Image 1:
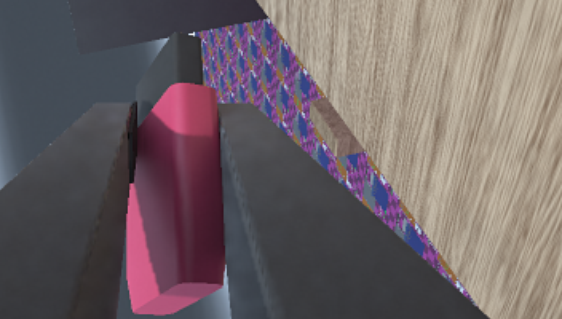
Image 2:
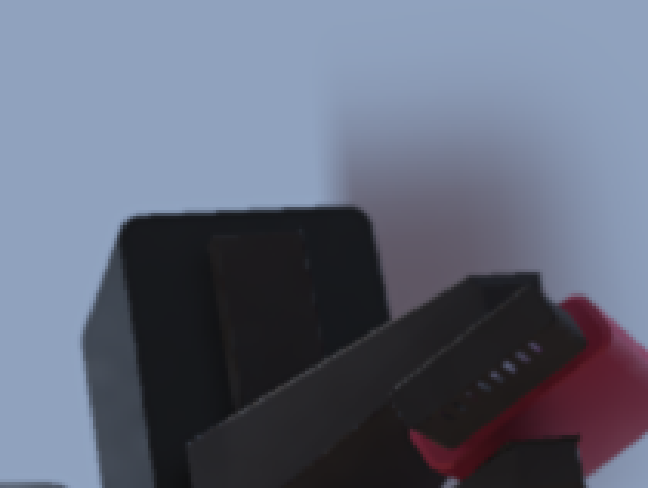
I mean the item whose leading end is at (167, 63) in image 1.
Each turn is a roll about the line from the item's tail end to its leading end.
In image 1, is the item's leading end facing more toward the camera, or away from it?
Away
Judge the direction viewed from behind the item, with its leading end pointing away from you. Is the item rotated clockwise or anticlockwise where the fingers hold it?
Clockwise
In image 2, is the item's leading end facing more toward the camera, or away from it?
Toward
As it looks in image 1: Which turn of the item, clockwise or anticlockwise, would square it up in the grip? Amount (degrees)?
Anticlockwise, 22 degrees
